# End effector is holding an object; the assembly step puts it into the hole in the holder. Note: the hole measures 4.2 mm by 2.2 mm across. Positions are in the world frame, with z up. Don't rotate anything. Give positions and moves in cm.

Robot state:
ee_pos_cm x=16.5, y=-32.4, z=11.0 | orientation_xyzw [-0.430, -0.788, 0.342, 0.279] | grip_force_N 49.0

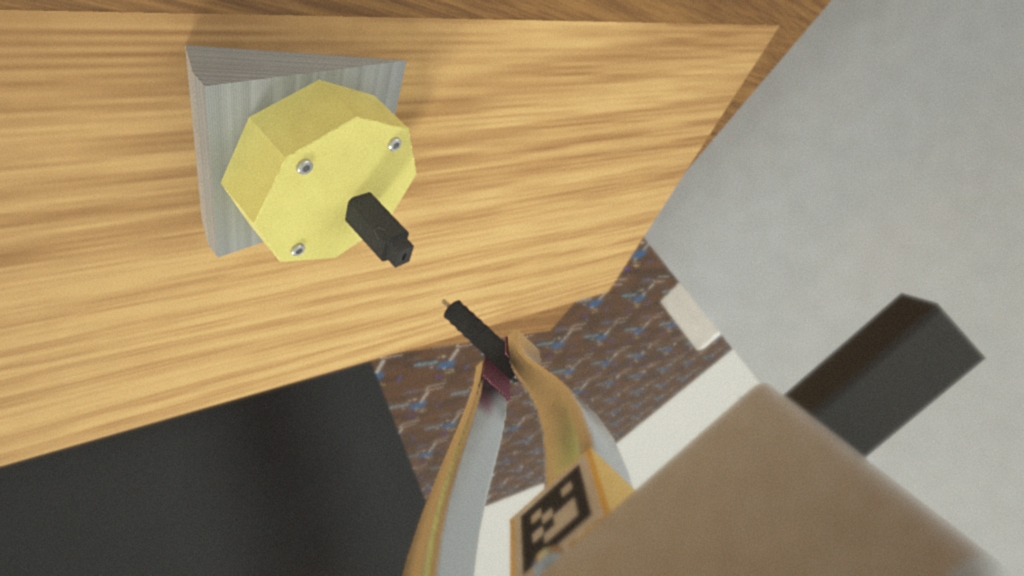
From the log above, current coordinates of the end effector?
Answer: x=16.5, y=-32.4, z=11.0
